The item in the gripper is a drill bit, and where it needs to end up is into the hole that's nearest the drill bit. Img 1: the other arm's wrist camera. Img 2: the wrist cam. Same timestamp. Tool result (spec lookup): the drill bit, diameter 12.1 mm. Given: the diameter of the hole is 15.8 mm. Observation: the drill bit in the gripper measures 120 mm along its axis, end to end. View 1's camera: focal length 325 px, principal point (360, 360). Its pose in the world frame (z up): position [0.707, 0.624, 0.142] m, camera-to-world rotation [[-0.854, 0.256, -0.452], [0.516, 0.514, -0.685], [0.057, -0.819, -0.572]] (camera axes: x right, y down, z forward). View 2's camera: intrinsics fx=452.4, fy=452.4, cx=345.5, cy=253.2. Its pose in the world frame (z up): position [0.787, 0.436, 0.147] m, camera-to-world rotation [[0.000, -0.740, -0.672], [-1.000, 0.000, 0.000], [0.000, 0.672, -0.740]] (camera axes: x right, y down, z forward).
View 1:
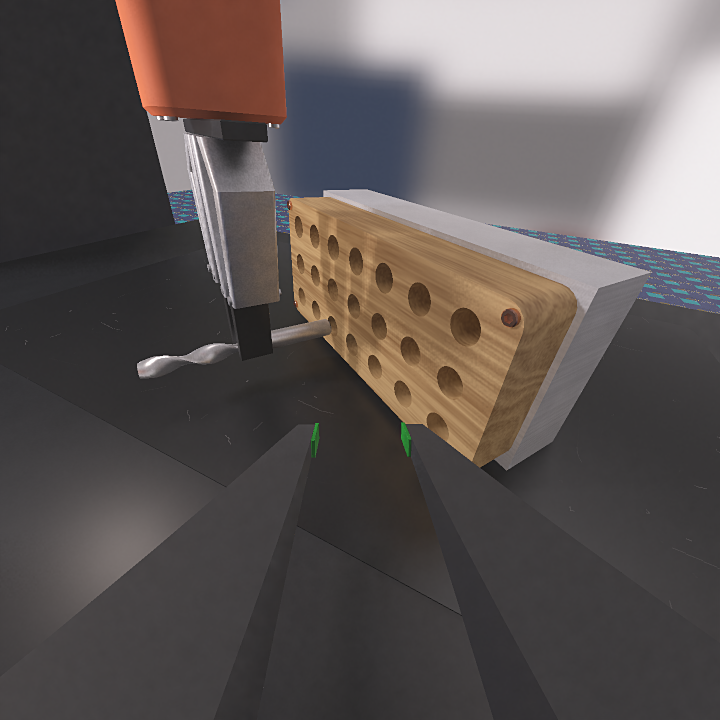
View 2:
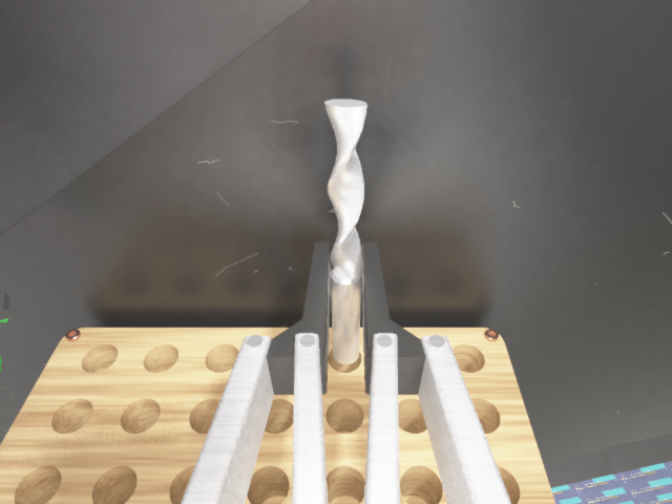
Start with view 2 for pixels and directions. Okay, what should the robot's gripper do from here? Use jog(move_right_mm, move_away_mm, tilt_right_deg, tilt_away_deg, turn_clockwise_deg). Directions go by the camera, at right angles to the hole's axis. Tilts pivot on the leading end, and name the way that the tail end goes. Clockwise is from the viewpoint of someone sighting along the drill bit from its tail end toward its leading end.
jog(-0.5, 0.2, 0, 0, 0)
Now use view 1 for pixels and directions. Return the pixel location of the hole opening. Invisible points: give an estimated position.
(332, 326)
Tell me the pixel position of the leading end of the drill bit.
(328, 326)
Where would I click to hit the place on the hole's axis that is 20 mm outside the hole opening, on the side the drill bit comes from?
(307, 332)
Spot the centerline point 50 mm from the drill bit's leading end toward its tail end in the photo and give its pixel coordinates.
(261, 342)
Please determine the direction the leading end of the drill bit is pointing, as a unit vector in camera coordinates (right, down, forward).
[0.85, -0.26, 0.45]
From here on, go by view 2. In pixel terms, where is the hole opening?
(344, 358)
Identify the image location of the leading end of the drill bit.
(346, 354)
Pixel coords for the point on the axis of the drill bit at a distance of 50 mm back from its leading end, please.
(346, 278)
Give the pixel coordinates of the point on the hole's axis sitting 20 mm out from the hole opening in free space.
(344, 331)
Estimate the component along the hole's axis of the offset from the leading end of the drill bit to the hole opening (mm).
3.0 mm
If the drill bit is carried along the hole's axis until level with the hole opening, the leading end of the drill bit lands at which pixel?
(346, 358)
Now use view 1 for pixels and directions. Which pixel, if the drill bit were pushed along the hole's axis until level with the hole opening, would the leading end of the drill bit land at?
(332, 325)
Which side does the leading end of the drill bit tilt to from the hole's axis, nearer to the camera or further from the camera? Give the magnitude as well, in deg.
0°
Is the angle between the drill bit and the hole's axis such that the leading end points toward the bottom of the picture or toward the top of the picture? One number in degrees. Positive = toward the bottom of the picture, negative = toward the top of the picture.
0
